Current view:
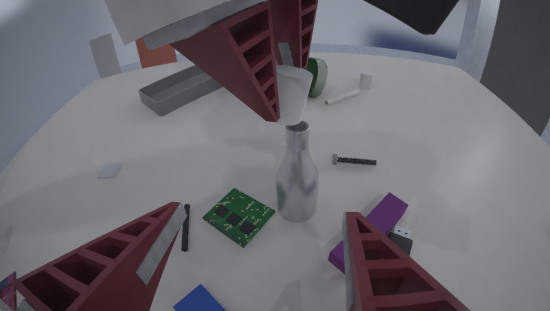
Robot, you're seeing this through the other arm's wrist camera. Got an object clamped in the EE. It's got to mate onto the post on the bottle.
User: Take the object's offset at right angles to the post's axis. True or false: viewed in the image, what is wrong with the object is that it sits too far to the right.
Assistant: False

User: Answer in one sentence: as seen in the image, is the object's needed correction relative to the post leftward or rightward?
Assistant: Its needed correction is rightward.

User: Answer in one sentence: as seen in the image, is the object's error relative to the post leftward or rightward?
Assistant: Its error is leftward.

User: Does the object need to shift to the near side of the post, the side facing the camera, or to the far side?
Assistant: far

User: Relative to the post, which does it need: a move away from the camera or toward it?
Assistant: away

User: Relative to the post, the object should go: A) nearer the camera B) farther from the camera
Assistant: B

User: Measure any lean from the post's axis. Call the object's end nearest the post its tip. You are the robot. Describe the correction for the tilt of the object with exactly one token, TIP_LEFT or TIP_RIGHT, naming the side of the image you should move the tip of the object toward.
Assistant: TIP_RIGHT

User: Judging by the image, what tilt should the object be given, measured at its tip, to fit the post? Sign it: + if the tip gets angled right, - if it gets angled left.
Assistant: 12°
